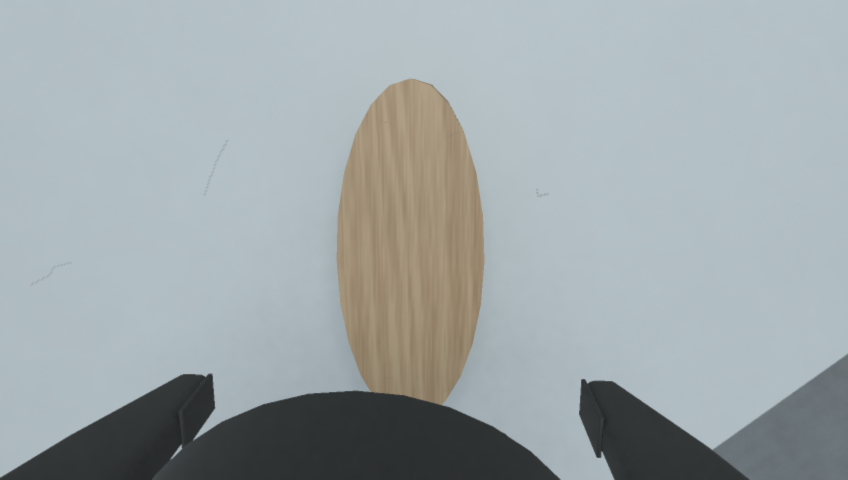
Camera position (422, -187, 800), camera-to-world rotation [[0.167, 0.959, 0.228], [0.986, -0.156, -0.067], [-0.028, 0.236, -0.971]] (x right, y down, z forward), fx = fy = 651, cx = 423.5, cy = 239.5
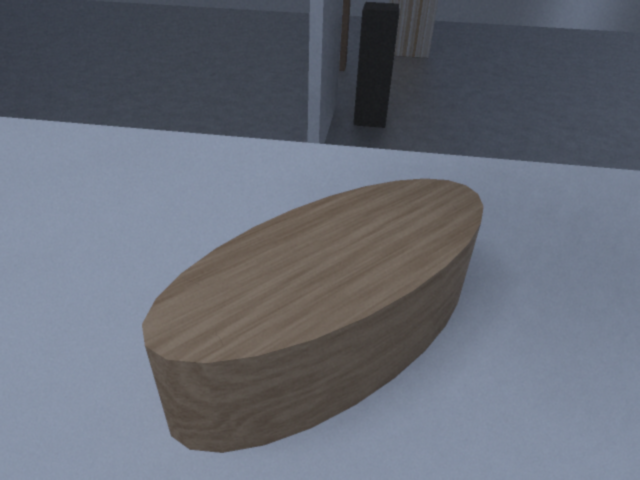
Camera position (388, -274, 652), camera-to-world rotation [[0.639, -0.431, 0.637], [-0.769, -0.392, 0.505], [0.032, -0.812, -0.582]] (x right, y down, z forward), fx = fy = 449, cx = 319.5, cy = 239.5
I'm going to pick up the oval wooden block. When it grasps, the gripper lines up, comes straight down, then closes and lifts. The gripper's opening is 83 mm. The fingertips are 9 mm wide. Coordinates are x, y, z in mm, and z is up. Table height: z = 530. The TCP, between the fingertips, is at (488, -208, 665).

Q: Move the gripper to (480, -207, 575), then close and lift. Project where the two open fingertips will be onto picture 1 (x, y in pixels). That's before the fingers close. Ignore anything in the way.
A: (299, 255) and (530, 258)

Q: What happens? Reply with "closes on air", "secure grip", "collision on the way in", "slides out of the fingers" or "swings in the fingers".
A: closes on air
